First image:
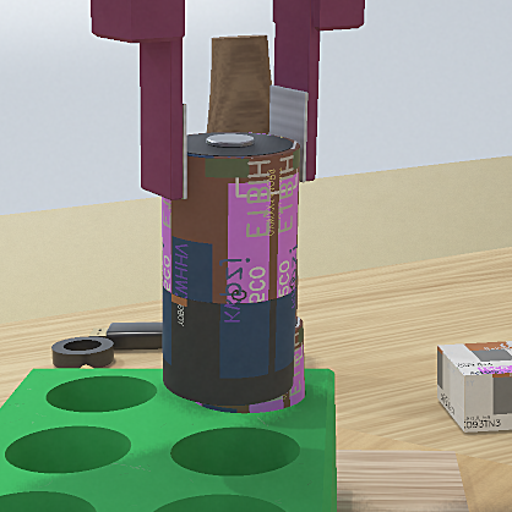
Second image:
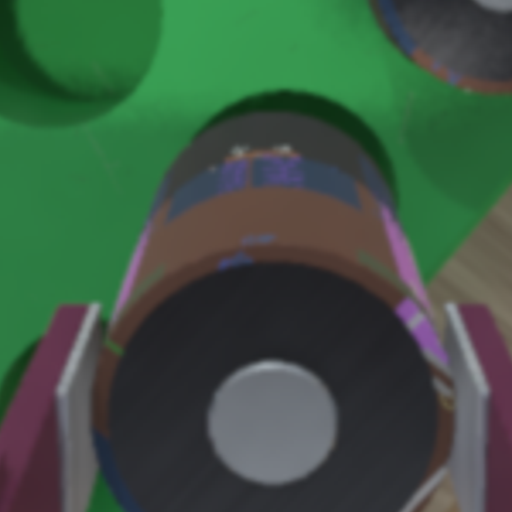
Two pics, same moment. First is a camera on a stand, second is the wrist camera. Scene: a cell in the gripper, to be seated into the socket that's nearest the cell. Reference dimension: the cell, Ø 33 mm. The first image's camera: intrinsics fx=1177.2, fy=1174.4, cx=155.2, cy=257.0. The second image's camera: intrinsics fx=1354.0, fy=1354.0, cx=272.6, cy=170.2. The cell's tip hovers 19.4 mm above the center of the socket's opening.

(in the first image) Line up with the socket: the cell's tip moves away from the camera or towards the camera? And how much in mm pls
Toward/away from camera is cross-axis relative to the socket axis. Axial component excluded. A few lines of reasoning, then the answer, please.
Tip at (227, 380), socket at (235, 450)
Gap along the axis ≈ 19.4 mm
Pushed straight in, it lands at (230, 452)
Its miss has a component of 2.3 px towards the camera
Scale that way ≈ 1.47 px/mm
Offset = 2.3 / 1.47 = 1.6 mm
Answer: 1.6 mm away

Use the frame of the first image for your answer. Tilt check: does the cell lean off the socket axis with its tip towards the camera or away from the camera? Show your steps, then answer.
If it were straight, the cell would be seen about 71° from end-on
It's seen about 68° from end-on
Its tail end leans 71 - 68 = 3° towards the camera, so its tip points away from the camera
Answer: Away

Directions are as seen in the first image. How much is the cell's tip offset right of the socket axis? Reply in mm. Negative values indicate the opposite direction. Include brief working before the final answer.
Tip at (227, 380), socket at (235, 450)
Gap along the axis ≈ 19.4 mm
Pushed straight in, it lands at (230, 452)
Its miss has a component of 4.3 px left
Scale that way ≈ 3.9 px/mm
Offset = 4.3 / 3.9 = 1.1 mm
Answer: -1.1

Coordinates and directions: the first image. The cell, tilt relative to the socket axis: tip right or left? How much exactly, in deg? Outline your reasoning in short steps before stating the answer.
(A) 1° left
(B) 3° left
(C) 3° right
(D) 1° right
Tip at (227, 380)
50 mm back along its center line: (230, 188)
If it were straight, that would be at (220, 185)
The difference has a component of 9.9 px right
At about 4.13 px/mm, that's 9.9 / 4.13 = 2.4 mm
Its tail end leans asin(2.4 / 50) = 3° that way, so its tip points left
Answer: B
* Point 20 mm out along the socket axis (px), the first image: (232, 376)
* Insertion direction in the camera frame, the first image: [0.05, 0.98, 0.21]
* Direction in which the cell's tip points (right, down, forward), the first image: [0.01, 0.96, 0.28]
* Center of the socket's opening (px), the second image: (285, 202)
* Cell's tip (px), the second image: (273, 232)
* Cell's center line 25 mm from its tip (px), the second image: (273, 292)
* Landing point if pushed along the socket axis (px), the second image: (273, 207)
